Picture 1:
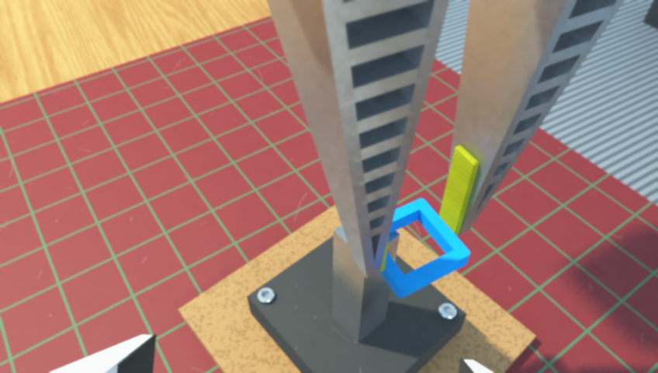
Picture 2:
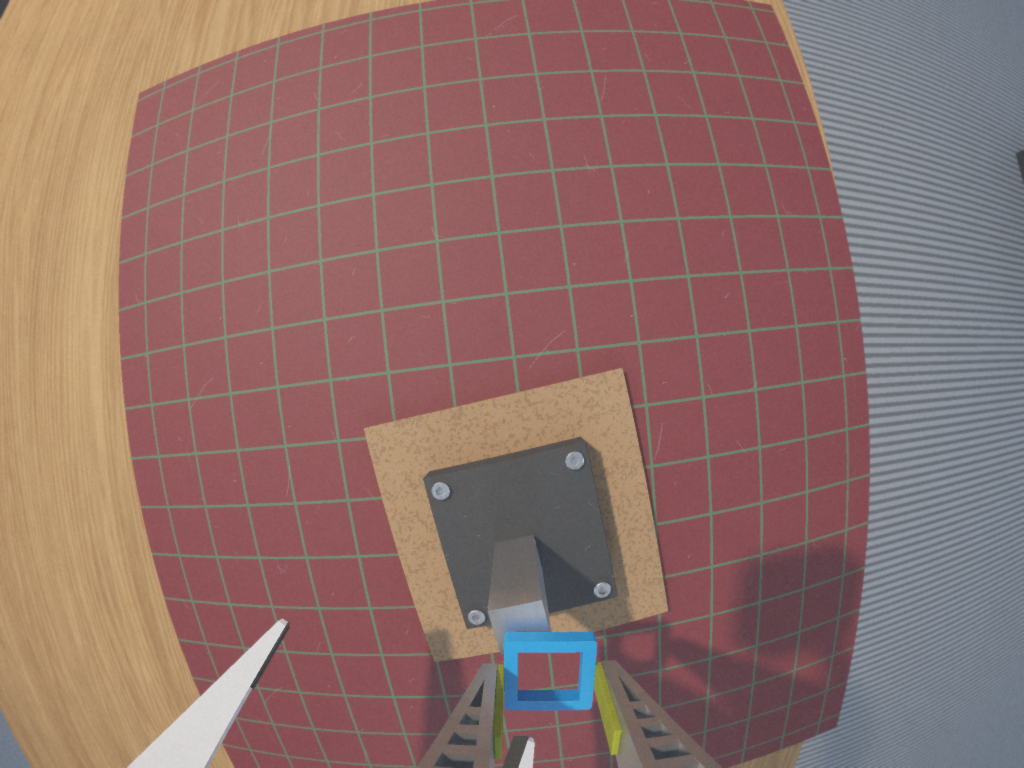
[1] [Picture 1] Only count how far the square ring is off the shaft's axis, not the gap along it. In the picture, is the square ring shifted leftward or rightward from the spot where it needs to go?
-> It's shifted rightward.
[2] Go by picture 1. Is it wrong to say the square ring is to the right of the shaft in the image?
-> No
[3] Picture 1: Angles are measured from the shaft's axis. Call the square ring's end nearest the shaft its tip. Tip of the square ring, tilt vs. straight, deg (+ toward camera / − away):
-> -2°
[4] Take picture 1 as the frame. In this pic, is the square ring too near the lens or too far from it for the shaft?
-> Too near
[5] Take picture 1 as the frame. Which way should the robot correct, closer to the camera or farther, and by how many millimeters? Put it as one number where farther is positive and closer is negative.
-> +4.8 mm
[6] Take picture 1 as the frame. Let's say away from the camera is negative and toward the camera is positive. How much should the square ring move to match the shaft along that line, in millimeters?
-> -4.8 mm
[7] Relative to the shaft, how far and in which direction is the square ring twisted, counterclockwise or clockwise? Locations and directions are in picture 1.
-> It's twisted 13° clockwise.
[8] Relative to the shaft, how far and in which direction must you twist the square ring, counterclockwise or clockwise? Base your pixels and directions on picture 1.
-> Twist it 13° counterclockwise.
